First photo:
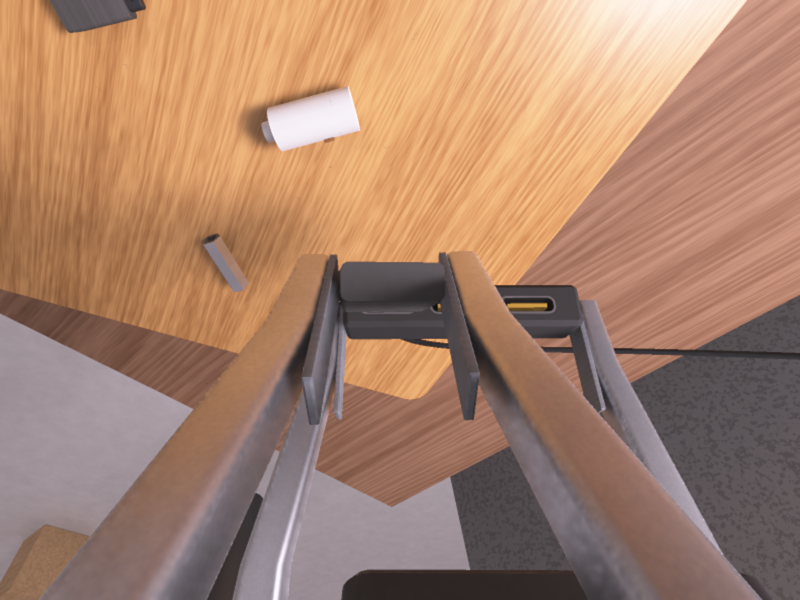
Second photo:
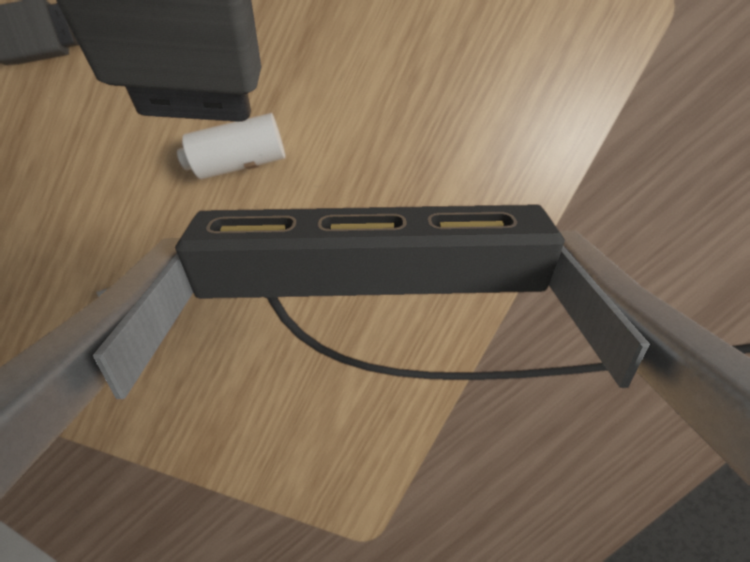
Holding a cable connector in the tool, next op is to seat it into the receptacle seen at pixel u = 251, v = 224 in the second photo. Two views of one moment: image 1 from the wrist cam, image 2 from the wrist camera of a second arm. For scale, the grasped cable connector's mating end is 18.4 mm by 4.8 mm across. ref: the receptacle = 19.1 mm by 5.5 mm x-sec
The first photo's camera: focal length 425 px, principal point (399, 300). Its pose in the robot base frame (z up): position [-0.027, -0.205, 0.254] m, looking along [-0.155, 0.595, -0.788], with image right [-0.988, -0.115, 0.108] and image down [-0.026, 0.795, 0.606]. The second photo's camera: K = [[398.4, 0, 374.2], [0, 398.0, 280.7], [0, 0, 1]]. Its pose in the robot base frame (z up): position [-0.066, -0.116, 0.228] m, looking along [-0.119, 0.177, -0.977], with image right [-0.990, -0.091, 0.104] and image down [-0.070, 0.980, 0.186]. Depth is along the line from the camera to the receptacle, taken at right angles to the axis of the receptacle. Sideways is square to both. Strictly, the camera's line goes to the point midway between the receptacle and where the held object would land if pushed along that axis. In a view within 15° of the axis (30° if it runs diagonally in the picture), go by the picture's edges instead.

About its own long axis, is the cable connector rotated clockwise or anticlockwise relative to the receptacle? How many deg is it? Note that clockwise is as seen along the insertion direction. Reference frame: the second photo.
anticlockwise, 1°
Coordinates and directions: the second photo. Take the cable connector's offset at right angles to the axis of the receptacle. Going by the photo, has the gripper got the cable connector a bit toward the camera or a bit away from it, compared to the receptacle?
A bit toward the camera, 9 mm.
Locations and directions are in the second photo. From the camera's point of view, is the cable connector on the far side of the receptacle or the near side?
The near side
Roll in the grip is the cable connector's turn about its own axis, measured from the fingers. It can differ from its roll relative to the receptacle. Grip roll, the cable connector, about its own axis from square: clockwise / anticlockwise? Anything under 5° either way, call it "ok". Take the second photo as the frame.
ok
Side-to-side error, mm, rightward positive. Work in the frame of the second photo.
-5 mm
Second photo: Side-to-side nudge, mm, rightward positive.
5 mm
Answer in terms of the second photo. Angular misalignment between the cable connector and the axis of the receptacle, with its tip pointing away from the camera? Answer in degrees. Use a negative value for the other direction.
18
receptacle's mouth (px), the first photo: (387, 305)
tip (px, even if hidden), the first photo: (381, 298)
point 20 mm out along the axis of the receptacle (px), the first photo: (387, 281)
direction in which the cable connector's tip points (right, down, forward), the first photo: [-0.11, 0.10, 0.99]
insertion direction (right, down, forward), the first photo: [-0.01, 0.39, 0.92]
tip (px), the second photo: (195, 111)
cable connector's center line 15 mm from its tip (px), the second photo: (163, 13)
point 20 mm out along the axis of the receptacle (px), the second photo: (231, 139)
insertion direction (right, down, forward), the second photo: [0.01, 0.76, 0.65]
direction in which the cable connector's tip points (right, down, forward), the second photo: [-0.09, 0.53, 0.84]
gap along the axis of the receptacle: 28 mm
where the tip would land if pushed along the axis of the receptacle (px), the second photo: (235, 248)
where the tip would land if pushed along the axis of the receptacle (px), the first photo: (383, 330)
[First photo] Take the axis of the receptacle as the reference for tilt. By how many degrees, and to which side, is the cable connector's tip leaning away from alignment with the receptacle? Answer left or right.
5 degrees, left
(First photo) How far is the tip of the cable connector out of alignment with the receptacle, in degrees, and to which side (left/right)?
5 degrees, left
